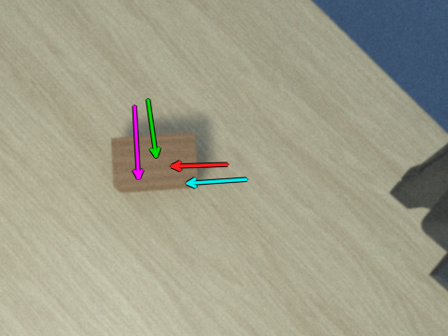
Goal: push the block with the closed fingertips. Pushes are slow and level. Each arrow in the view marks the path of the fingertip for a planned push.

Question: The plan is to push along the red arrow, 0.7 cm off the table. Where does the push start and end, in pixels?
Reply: From (226, 164) to (172, 166)

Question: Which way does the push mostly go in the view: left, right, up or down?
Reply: left

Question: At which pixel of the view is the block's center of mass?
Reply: (156, 164)

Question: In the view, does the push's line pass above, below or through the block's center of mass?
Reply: Through it

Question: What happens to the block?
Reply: It slides along with almost no turn.
